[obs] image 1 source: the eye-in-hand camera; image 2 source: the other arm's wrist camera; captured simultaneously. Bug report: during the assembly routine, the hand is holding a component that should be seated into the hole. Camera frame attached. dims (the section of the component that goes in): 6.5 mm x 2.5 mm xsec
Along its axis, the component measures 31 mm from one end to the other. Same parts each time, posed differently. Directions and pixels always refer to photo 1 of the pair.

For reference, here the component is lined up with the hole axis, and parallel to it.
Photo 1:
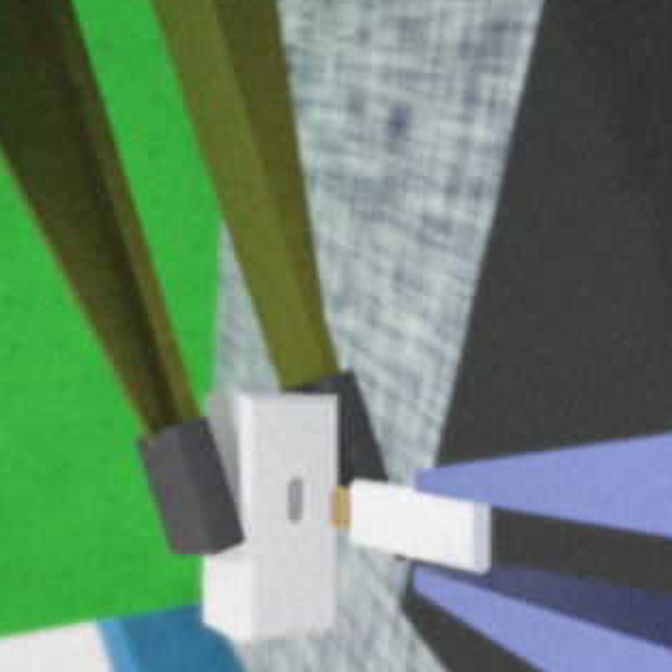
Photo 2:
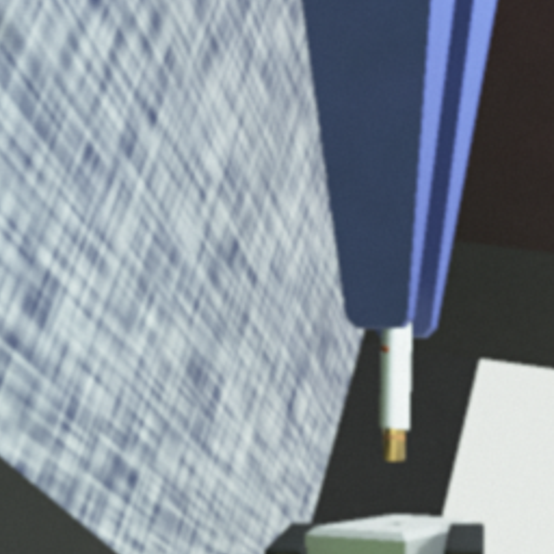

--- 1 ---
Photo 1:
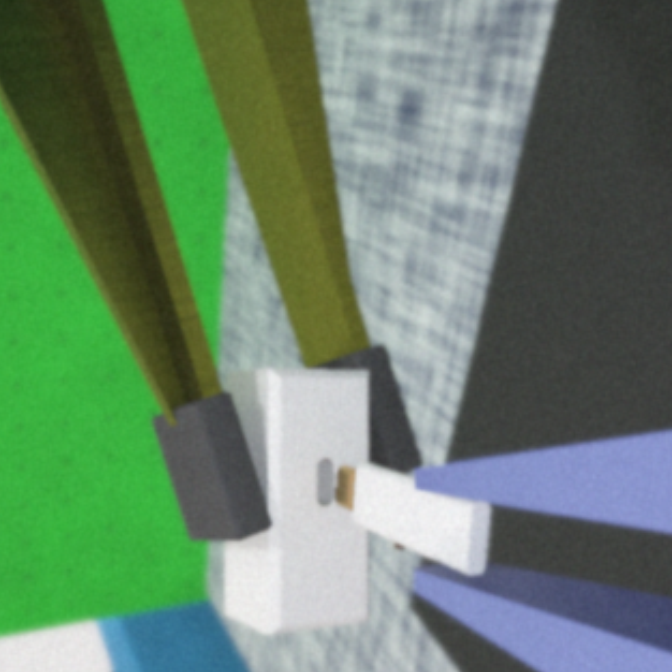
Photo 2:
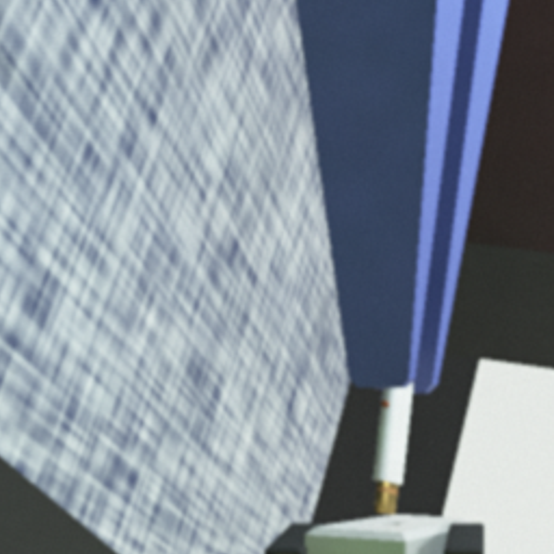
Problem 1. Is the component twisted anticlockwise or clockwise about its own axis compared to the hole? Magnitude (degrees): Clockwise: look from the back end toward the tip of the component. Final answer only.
0 degrees
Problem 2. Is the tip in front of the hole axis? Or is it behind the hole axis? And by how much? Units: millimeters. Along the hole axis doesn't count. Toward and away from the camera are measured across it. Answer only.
1.7 mm behind
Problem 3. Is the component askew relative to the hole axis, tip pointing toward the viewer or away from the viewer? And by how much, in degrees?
1 degree away
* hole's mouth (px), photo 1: (326, 482)
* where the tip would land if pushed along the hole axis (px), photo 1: (335, 484)
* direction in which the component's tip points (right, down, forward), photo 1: [-0.39, -0.13, 0.91]
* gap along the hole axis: 1.8 mm

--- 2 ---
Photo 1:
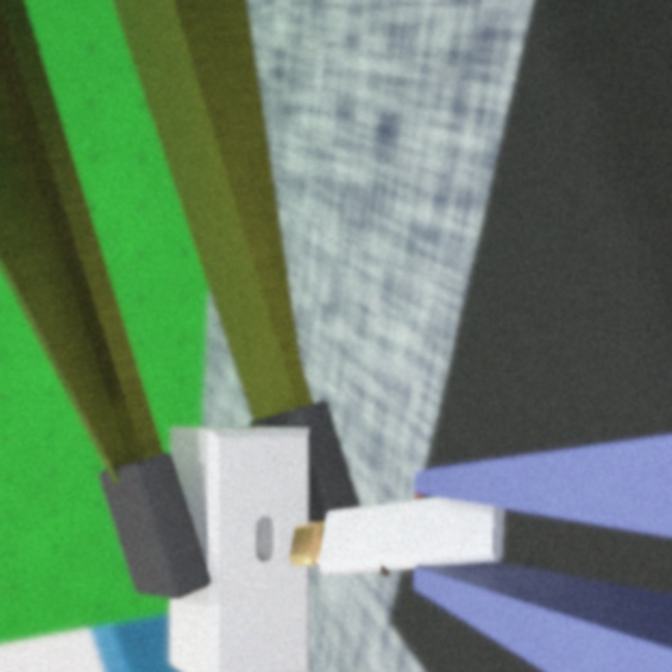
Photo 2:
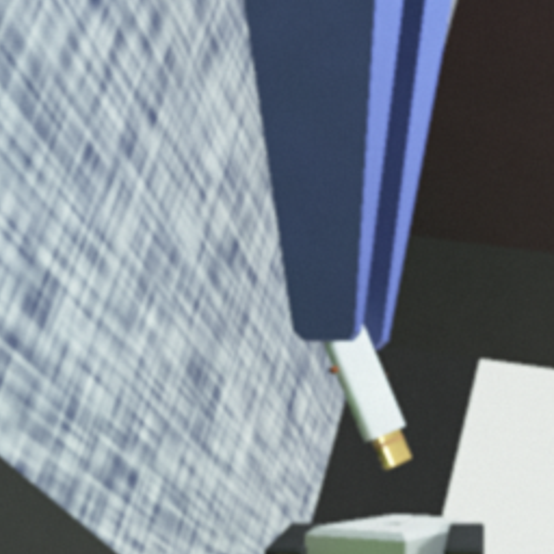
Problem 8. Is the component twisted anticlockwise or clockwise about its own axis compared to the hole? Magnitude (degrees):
28 degrees clockwise
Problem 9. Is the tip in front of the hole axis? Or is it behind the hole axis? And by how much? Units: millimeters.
1.3 mm in front
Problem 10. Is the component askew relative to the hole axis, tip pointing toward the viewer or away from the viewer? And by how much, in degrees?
18 degrees toward
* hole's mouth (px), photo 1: (265, 539)
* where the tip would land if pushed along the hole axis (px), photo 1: (259, 535)
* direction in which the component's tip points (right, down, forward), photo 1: [-0.73, 0.19, 0.66]
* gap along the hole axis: 11.2 mm

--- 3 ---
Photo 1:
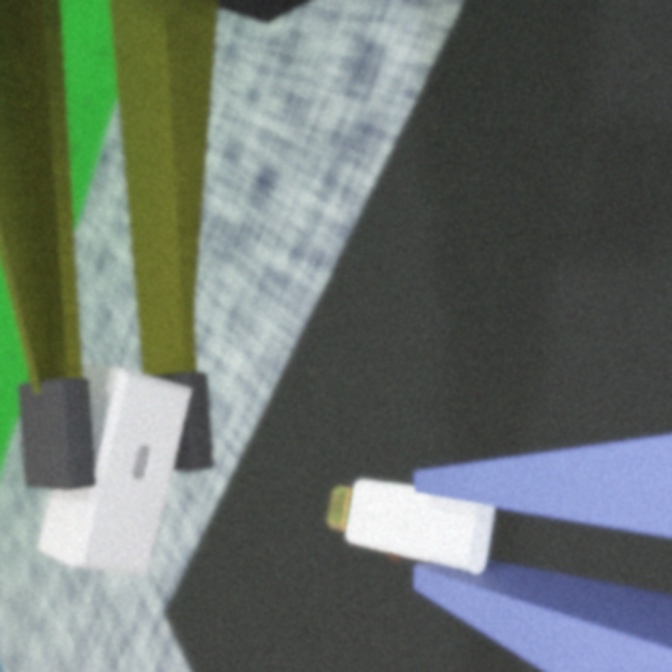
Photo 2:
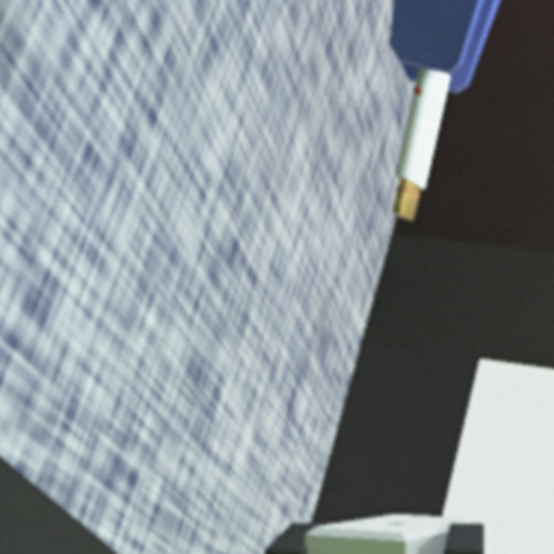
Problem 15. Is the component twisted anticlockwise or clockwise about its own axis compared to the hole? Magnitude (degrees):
1 degree anticlockwise
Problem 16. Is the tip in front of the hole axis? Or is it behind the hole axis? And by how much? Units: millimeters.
1.3 mm in front
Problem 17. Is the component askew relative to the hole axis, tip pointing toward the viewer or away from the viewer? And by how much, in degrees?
14 degrees away
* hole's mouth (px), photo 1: (142, 462)
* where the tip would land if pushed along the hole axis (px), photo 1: (139, 453)
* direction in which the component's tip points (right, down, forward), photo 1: [-0.43, 0.00, 0.90]
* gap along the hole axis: 55.1 mm
